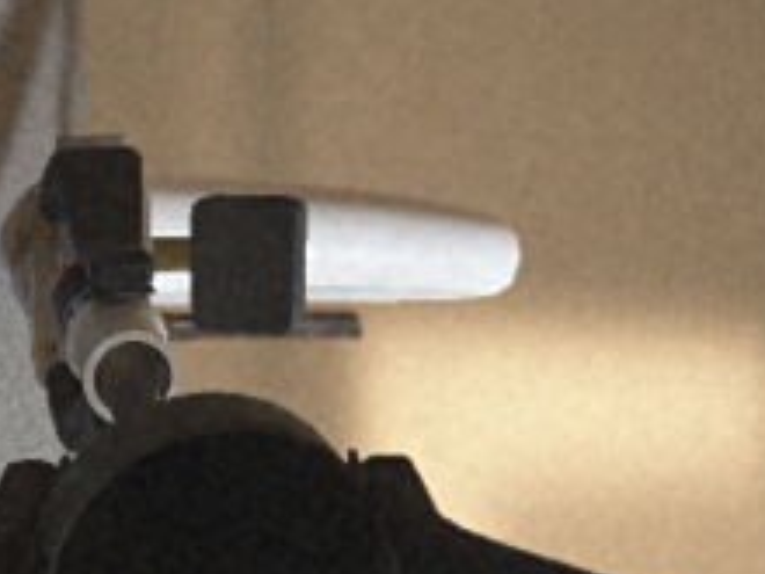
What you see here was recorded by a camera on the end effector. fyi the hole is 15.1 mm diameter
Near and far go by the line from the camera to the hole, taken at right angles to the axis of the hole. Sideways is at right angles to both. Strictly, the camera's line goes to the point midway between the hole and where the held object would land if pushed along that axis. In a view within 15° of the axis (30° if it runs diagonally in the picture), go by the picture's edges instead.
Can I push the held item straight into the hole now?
Not yet. Move the held item 3.4 mm farther from the camera. Then slide it straight in.

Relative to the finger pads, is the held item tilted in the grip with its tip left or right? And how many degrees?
left, 12°

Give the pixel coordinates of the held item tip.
[134, 401]

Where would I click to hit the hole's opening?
[132, 379]

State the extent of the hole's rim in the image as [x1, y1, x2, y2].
[93, 340, 171, 416]

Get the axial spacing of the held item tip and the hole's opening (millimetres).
21.1 mm

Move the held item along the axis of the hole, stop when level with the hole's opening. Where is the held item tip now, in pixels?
[119, 366]

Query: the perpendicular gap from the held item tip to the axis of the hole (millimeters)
3.7 mm
